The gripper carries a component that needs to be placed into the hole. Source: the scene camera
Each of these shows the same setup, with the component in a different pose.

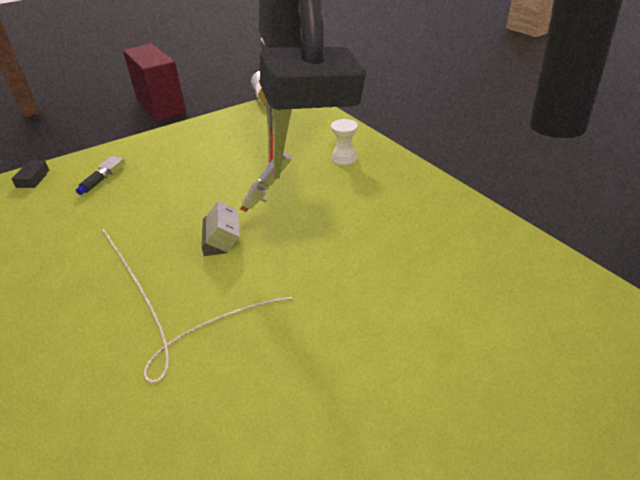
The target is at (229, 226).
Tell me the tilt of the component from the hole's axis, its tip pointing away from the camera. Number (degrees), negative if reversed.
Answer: 0
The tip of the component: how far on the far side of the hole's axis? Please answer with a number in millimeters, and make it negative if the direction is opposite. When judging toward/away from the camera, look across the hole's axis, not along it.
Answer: -0.2
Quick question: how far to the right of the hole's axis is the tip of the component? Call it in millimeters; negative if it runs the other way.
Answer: 0.2

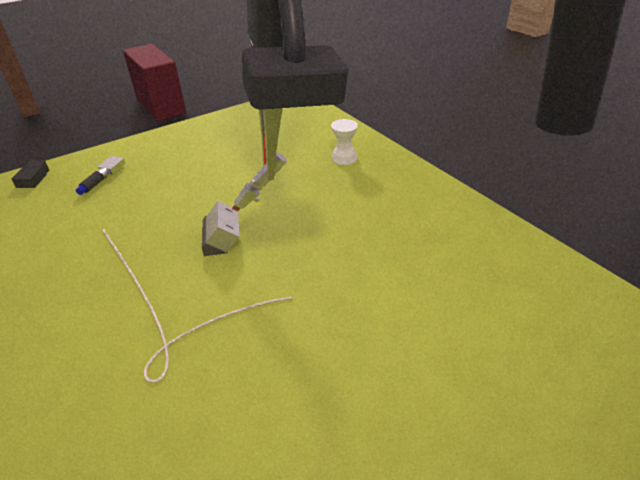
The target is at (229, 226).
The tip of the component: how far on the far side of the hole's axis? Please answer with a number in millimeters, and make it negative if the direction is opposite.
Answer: -3.2
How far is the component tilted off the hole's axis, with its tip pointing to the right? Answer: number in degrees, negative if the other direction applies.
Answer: -4
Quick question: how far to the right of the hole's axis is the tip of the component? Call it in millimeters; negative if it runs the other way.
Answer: -6.5

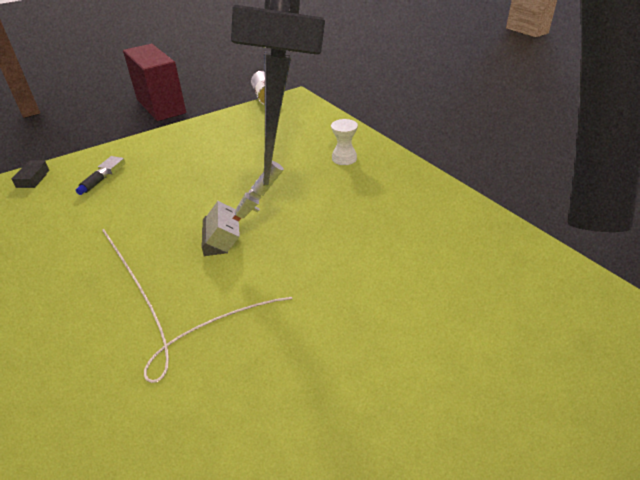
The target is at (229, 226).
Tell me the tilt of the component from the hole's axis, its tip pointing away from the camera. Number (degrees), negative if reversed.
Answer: 0
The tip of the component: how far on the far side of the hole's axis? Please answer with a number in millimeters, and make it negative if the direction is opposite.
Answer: 0.4
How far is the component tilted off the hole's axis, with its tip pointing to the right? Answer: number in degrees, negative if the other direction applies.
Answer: 0
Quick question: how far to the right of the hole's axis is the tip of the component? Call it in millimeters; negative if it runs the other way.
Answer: 0.1

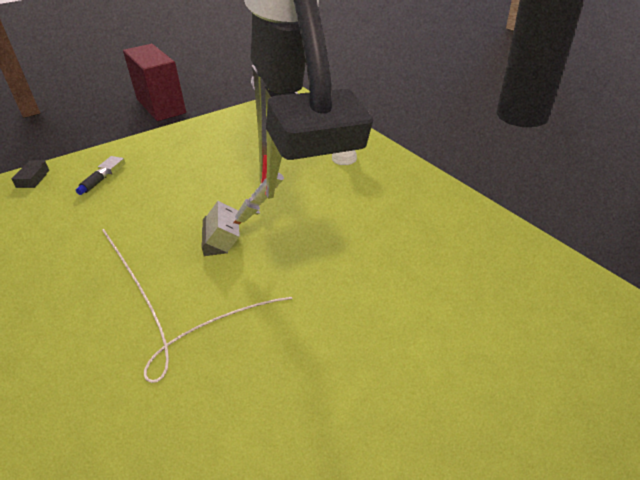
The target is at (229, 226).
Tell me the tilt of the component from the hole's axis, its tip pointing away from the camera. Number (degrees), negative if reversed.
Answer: 7
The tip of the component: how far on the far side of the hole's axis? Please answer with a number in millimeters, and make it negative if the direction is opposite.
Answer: 1.9
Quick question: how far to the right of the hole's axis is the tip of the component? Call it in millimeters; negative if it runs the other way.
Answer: 2.9

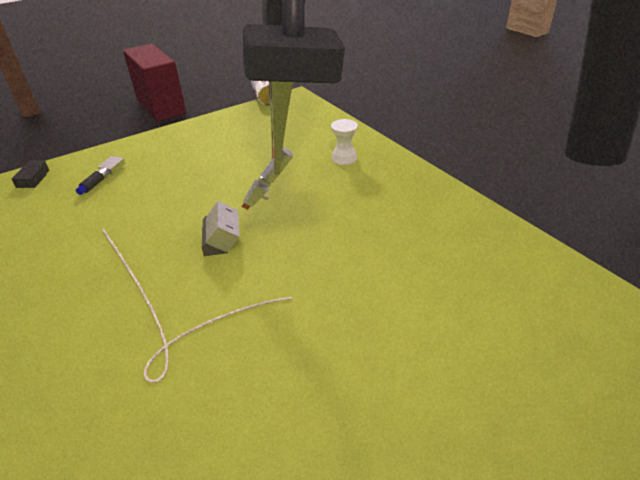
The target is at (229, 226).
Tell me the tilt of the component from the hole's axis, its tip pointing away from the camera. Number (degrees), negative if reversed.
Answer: 0
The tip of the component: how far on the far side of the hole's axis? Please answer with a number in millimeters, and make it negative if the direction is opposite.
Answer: 0.0
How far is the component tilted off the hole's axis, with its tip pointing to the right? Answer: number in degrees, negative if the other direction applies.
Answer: 0
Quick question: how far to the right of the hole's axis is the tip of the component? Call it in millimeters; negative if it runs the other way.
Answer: 0.0

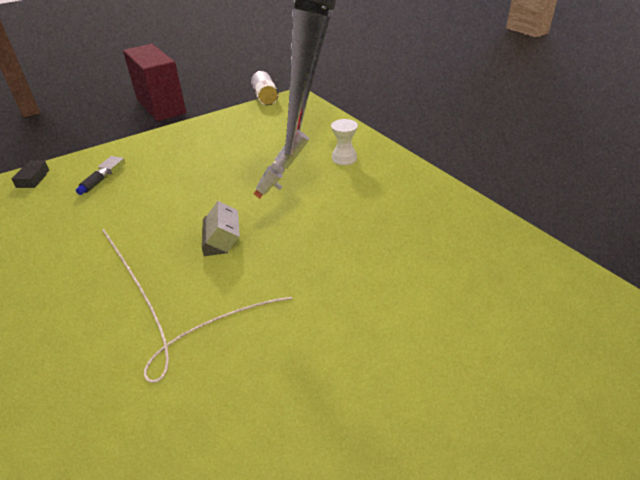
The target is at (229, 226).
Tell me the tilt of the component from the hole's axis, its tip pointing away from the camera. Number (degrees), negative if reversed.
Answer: -2
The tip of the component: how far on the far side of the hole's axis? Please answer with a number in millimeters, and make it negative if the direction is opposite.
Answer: -15.7
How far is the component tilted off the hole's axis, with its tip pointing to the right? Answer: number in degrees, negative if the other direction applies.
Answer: 1

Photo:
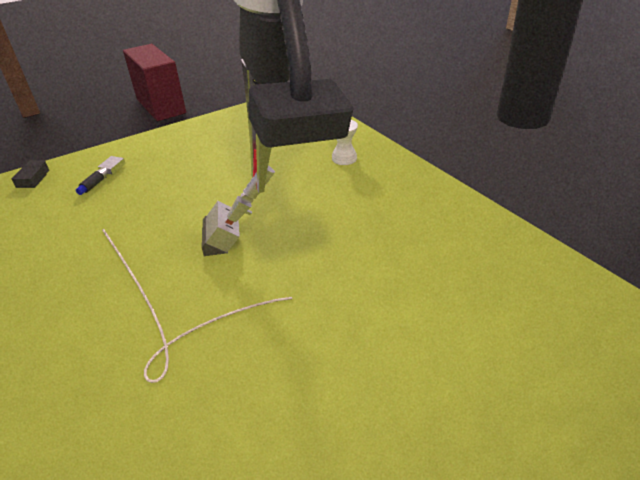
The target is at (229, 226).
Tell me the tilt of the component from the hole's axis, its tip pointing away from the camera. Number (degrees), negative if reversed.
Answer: -1
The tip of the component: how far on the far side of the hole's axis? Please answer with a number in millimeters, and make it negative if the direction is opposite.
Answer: -1.5
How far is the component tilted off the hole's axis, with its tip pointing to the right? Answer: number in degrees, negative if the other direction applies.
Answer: 1
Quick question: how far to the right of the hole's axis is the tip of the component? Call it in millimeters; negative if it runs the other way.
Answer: -3.3

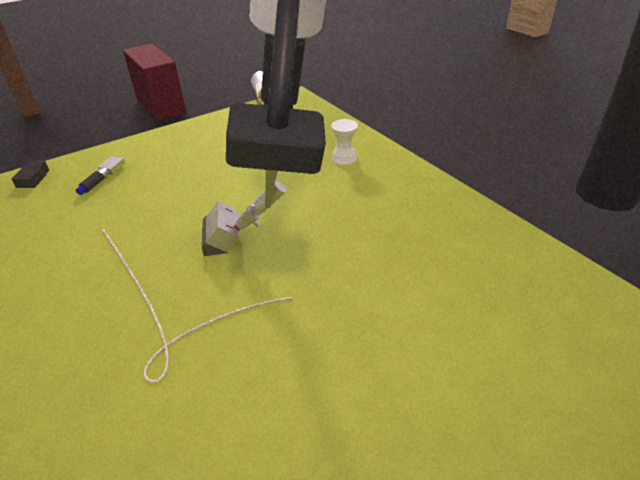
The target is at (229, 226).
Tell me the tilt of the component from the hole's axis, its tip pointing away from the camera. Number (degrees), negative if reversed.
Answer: 9
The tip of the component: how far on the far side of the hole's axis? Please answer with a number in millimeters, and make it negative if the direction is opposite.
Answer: 3.1
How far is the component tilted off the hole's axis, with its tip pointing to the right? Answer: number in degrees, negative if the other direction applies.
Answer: -7
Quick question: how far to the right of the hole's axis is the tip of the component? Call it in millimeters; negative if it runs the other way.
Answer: 6.1
